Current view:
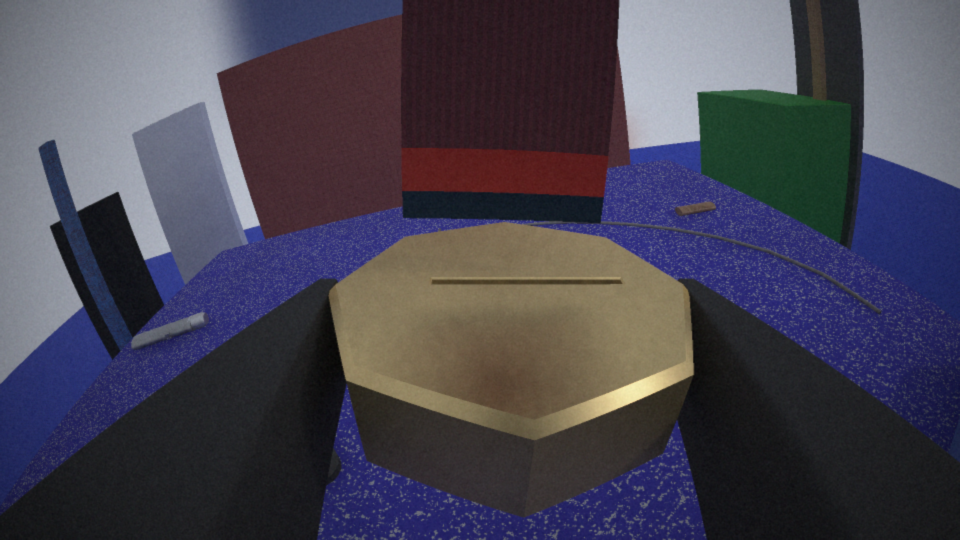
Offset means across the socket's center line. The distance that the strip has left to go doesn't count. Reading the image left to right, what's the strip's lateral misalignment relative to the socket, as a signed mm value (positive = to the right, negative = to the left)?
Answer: -4.1 mm

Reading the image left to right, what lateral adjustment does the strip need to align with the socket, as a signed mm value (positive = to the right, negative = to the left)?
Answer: +4.1 mm

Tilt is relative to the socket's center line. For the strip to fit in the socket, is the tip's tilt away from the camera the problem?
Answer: No

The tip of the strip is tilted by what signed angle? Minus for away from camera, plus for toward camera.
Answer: +2°

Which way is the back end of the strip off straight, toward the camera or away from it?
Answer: Away from the camera, by 2°.

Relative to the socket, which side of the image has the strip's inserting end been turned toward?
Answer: Left
